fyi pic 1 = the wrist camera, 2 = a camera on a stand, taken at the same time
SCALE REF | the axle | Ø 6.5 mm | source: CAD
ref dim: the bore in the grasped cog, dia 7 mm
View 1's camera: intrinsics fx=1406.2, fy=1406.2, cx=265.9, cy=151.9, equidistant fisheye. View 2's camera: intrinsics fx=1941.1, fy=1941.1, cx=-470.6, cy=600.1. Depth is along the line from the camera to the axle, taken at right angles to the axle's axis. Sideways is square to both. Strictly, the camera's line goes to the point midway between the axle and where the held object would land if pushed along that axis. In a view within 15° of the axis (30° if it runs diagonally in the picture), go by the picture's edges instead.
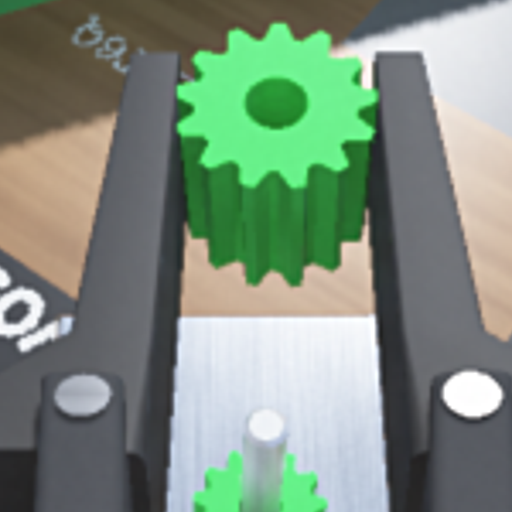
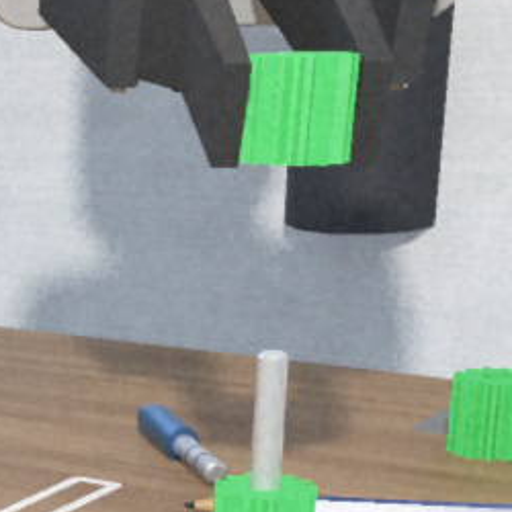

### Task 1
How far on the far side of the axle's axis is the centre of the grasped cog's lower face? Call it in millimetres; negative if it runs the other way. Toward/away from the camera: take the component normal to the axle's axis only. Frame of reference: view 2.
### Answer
-8.1
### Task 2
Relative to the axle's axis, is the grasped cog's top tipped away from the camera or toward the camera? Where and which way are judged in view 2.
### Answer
Away
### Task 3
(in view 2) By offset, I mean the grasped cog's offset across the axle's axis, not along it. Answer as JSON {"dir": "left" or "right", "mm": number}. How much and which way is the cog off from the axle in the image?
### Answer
{"dir": "right", "mm": 1.6}
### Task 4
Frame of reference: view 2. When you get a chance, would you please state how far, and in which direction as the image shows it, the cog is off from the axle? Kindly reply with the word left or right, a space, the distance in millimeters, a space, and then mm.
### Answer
right 1.6 mm
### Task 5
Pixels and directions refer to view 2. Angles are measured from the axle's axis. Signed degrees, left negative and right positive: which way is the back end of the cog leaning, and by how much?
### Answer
+2°
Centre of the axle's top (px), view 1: (266, 424)
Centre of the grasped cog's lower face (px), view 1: (276, 208)
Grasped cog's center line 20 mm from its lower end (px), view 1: (276, 112)
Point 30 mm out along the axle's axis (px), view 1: (273, 321)
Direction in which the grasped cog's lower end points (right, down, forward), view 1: [0.01, 0.56, 0.83]
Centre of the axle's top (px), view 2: (273, 352)
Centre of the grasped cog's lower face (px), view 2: (292, 161)
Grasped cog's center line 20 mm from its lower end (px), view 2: (301, 62)
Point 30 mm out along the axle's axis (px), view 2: (281, 216)
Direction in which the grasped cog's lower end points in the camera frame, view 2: [0.02, 0.95, 0.30]
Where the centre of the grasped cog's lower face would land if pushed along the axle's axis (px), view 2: (280, 361)
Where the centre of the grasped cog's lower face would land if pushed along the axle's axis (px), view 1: (265, 374)
